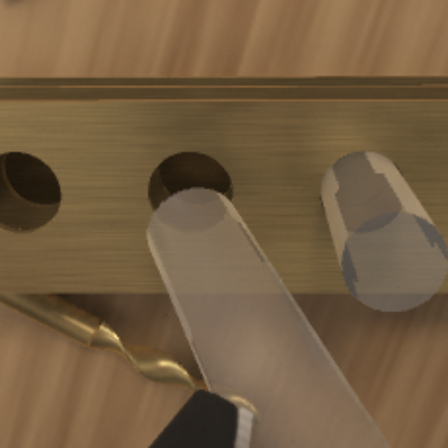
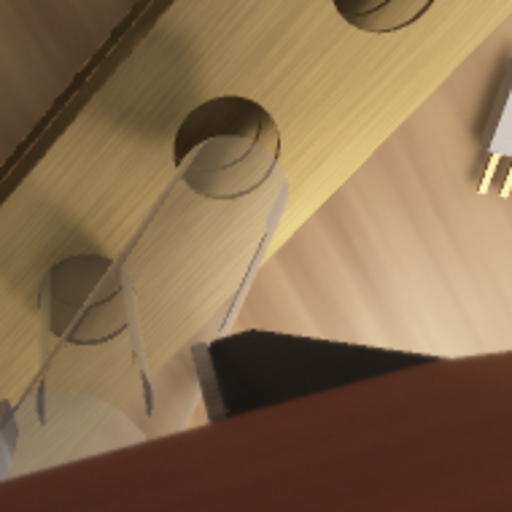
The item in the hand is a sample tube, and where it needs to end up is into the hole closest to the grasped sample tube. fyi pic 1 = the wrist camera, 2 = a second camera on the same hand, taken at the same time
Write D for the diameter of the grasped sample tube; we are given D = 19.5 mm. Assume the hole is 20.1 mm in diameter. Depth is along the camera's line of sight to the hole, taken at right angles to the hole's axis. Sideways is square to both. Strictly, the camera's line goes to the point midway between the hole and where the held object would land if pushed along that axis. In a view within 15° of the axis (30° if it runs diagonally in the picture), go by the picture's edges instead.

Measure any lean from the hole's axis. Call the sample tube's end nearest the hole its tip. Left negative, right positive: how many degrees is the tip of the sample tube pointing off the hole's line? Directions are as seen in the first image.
-21.1°
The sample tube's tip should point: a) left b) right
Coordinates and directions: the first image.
b
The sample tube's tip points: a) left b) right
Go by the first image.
a
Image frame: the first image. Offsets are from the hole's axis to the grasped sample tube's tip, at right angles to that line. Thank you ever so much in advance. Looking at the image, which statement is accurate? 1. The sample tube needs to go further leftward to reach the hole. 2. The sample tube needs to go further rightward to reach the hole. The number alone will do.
1
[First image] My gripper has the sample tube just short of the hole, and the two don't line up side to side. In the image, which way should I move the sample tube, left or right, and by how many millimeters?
Left, 2 mm
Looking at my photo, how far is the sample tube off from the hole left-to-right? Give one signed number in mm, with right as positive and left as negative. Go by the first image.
+2 mm
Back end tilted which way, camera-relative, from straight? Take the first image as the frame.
Away from the camera.
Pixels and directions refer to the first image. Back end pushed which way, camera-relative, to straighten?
Toward the camera.
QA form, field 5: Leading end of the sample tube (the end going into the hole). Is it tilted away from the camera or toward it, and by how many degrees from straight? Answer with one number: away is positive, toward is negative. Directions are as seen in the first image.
-6.1°
